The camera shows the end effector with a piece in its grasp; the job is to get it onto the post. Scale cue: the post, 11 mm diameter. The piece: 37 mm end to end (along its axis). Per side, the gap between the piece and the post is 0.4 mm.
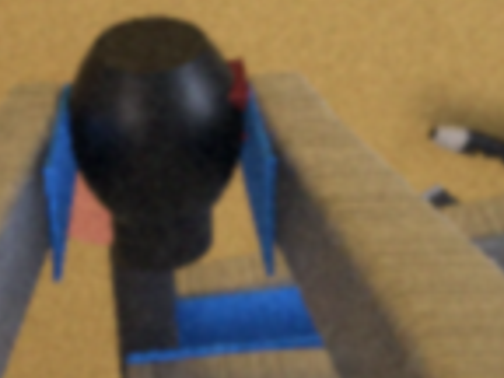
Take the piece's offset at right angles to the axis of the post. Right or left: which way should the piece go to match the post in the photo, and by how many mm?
Left, 3.7 mm

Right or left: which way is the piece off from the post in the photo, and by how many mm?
Right, 3.7 mm

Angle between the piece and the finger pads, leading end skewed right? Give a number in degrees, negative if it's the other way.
1

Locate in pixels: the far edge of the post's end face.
(140, 228)

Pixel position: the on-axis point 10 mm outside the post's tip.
(137, 203)

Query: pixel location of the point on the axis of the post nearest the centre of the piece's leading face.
(139, 230)

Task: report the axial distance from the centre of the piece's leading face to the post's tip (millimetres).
4.3 mm

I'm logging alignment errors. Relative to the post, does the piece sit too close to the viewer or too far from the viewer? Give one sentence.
It sits too close to the viewer.

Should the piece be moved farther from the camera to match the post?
Yes

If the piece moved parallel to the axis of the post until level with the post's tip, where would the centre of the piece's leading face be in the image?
(164, 257)

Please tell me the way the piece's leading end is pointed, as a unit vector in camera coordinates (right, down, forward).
[0.12, 0.84, 0.53]

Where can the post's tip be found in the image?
(141, 249)

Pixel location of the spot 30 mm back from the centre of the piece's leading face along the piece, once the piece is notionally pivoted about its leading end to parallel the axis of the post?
(154, 82)

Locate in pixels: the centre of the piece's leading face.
(162, 238)

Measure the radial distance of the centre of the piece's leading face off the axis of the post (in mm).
4.4 mm
